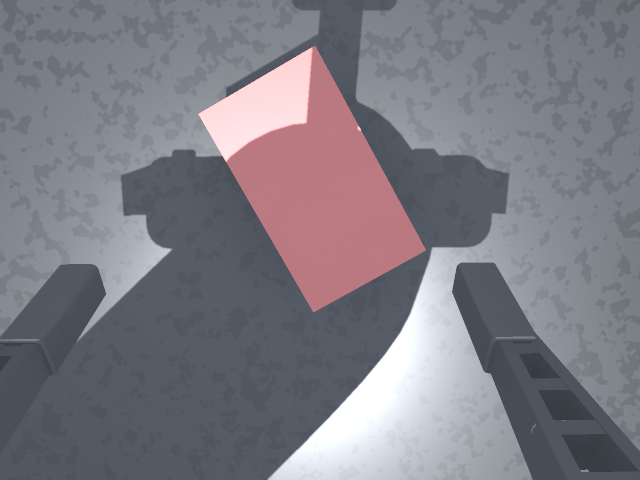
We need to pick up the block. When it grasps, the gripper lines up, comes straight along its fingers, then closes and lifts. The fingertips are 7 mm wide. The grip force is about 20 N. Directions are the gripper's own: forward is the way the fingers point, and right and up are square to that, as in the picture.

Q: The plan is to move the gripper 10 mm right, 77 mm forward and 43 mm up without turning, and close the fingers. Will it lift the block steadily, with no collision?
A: No
